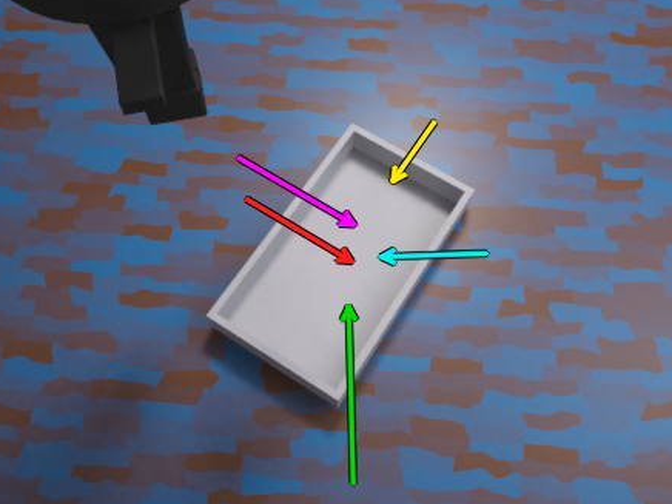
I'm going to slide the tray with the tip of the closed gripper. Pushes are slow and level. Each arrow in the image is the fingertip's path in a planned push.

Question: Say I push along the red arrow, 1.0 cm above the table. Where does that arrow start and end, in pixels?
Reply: From (247, 199) to (351, 261)

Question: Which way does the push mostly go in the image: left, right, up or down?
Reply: right

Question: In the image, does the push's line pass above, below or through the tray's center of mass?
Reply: Through it

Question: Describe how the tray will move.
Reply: It slides along with almost no turn.
